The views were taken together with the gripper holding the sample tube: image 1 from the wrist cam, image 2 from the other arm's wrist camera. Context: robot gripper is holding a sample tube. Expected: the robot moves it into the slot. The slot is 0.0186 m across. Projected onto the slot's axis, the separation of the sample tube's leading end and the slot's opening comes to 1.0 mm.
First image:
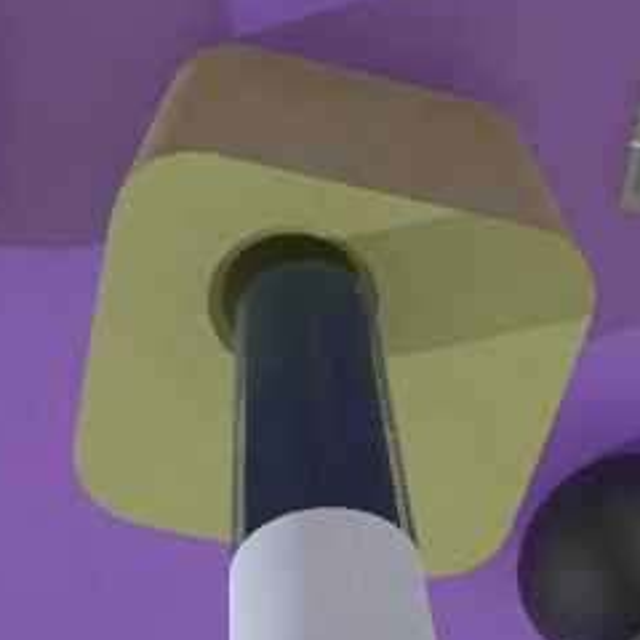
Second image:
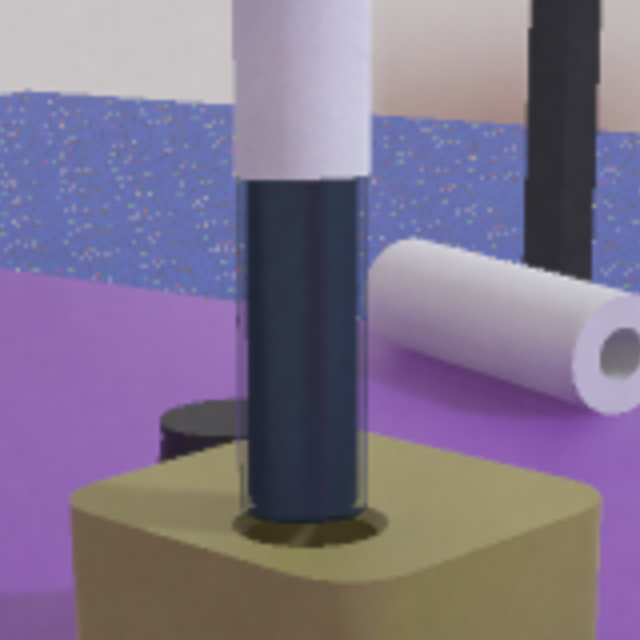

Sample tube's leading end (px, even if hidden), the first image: [306, 316]
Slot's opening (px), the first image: [292, 304]
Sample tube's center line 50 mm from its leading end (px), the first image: [329, 610]
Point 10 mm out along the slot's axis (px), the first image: [290, 342]
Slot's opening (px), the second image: [310, 523]
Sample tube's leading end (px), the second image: [303, 512]
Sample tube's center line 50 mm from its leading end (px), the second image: [301, 143]
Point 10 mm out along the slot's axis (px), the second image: [309, 453]
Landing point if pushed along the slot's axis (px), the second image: [303, 519]
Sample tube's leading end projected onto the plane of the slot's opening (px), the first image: [306, 312]
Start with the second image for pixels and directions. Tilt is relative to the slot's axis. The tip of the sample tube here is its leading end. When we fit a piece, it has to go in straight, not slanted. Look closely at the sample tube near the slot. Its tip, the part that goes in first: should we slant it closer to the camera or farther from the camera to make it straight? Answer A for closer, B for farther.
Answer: B
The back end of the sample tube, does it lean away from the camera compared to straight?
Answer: Yes
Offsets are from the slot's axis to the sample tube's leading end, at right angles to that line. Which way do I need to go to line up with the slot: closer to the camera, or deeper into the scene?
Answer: Closer to the camera.
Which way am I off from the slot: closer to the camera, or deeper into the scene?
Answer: Deeper into the scene.
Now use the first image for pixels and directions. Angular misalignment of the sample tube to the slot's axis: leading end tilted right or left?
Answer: Left
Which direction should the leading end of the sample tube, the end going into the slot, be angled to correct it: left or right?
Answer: right
